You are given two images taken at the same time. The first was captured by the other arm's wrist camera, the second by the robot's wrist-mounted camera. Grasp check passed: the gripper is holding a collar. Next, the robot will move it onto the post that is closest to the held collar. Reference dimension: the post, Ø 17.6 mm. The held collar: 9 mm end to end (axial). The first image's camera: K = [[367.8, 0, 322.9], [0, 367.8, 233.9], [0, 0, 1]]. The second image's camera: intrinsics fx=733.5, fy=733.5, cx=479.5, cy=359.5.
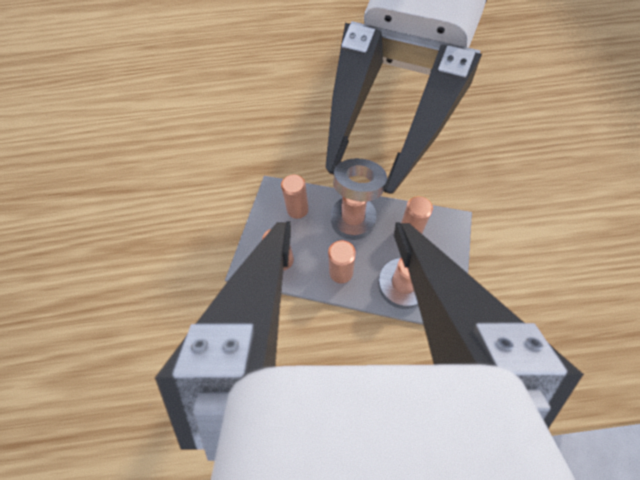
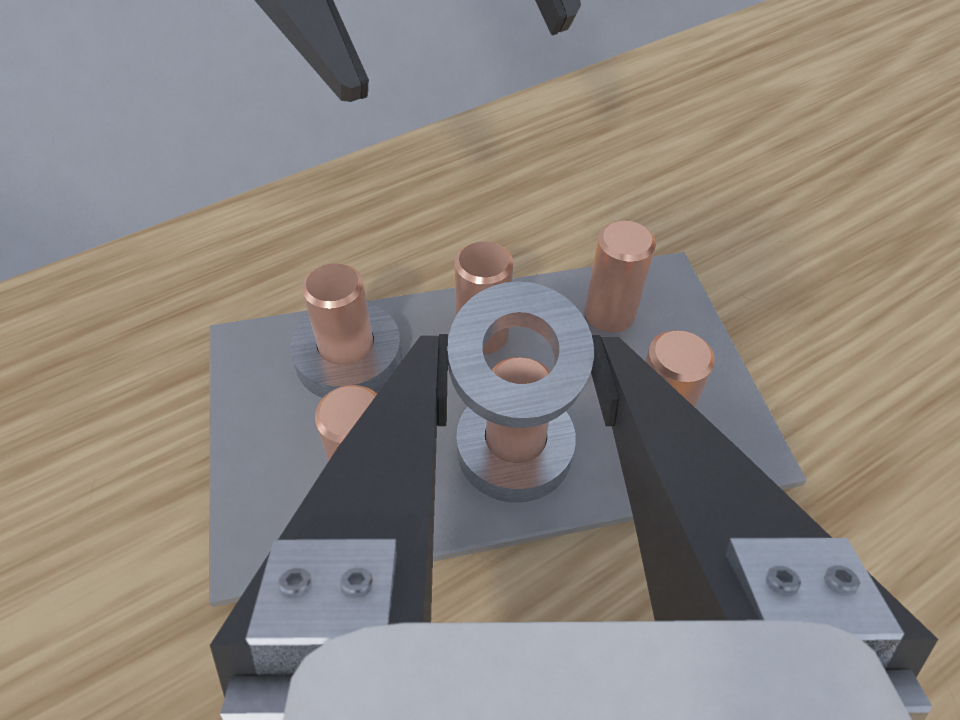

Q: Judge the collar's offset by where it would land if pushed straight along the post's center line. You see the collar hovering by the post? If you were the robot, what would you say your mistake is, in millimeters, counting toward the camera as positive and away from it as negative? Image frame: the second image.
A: +1.7 mm
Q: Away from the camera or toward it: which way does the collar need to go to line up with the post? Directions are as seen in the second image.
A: away
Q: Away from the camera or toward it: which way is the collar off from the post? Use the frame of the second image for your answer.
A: toward
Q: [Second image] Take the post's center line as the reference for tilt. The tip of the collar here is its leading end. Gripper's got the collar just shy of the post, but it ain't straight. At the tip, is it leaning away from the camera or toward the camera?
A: Away
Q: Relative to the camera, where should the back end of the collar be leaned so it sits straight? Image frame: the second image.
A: Away from the camera
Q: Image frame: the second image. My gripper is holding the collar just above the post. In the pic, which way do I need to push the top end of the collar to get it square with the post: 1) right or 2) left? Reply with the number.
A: 2
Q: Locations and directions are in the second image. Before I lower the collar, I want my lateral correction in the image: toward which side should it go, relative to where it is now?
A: The right.
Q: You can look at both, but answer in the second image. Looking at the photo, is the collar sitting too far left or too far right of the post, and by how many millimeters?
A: Too far left, 1.3 mm
